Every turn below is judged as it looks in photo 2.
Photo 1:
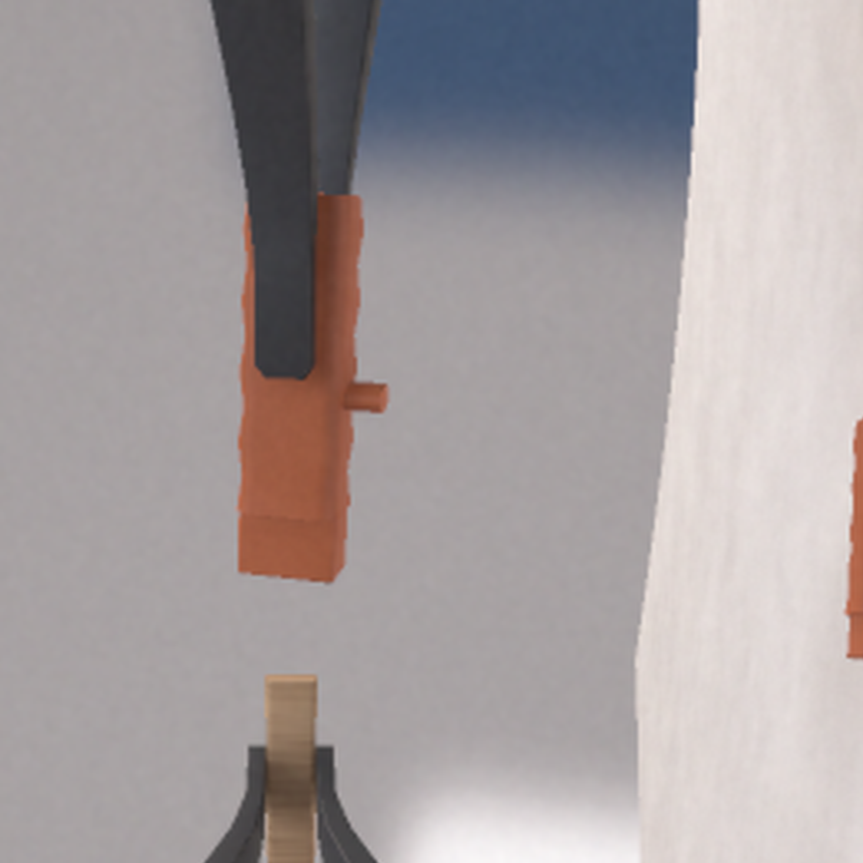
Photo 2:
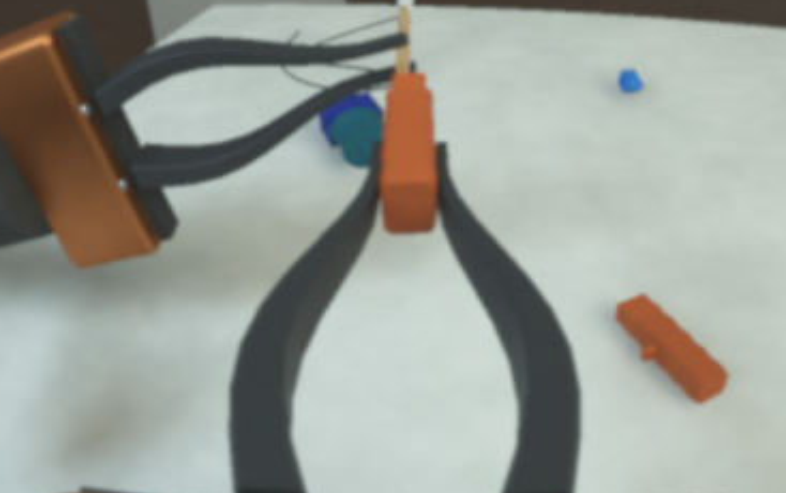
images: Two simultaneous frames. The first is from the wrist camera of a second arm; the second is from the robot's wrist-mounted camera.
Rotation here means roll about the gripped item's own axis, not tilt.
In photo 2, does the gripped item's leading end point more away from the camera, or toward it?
away
